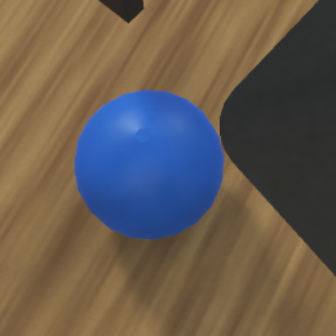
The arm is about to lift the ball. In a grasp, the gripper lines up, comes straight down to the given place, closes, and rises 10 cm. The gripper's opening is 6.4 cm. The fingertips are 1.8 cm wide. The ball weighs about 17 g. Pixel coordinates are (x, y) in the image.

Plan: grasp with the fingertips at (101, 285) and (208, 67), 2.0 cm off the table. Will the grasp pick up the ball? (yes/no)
yes
